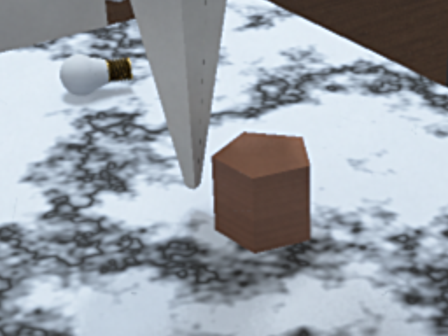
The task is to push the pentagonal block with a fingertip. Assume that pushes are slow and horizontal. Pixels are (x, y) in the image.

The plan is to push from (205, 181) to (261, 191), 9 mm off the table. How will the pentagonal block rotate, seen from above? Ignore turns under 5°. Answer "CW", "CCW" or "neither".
CW
